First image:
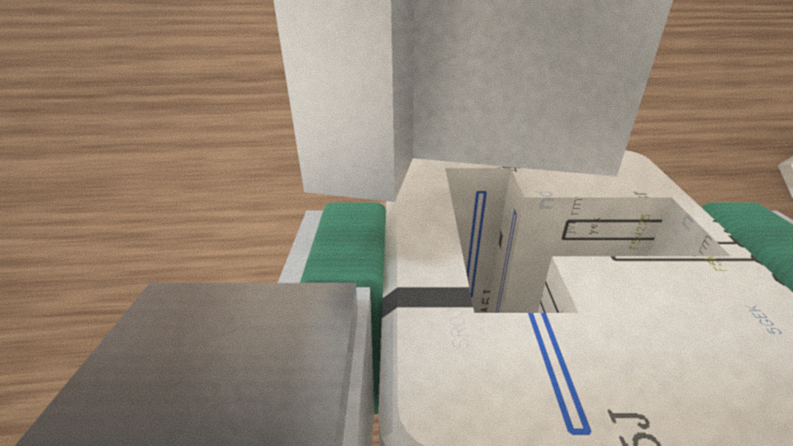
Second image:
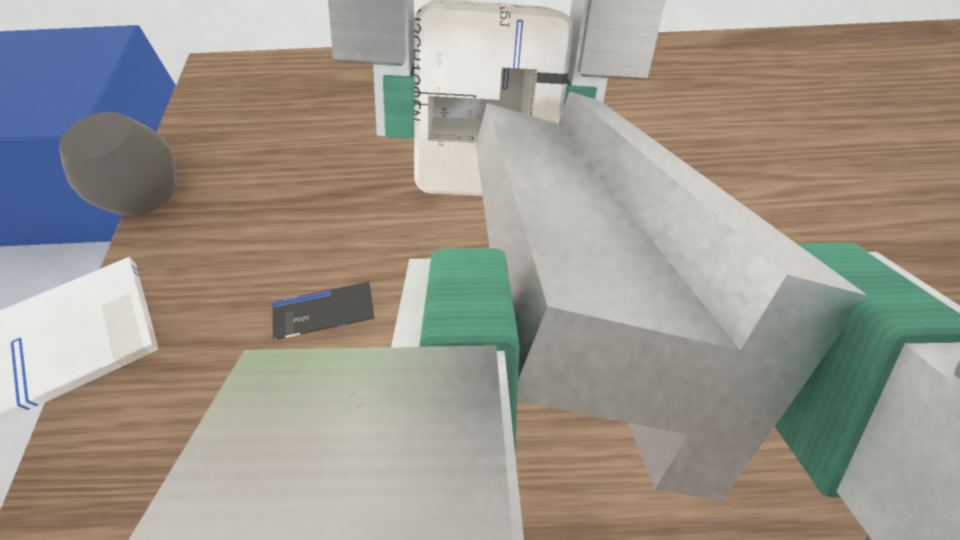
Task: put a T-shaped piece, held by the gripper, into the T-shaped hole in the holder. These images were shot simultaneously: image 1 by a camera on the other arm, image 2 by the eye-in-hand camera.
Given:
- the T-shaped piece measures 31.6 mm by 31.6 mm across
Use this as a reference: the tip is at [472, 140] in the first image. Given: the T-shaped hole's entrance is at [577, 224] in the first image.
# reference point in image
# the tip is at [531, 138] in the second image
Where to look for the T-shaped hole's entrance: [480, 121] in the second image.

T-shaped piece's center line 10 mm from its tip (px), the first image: [479, 57]
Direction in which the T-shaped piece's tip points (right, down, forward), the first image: [0.01, 0.81, 0.58]
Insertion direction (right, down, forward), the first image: [0.00, 0.83, 0.56]
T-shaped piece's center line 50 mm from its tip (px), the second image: [561, 193]
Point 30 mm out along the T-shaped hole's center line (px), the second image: [483, 147]
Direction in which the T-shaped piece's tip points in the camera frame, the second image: [-0.04, -0.46, 0.89]
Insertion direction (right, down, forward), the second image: [-0.03, -0.48, 0.88]
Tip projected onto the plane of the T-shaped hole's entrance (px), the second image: [527, 128]
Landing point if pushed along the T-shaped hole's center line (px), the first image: [463, 217]
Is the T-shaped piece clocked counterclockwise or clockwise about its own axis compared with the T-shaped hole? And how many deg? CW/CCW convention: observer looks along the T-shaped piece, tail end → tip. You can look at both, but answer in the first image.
Clockwise, 13 degrees
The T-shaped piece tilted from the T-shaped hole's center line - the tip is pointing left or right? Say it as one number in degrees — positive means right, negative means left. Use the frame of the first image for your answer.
0
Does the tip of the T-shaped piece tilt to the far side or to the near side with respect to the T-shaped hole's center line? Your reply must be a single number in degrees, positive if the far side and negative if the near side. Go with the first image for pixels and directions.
1
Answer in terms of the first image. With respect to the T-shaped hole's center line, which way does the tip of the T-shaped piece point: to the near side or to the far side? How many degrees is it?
Far side, 1 degree
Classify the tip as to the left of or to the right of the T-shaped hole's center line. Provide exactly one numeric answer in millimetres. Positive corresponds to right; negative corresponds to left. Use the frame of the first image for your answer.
-15.0
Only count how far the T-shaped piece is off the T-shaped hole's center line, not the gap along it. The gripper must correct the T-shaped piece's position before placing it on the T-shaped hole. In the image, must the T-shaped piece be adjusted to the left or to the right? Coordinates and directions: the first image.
To the right
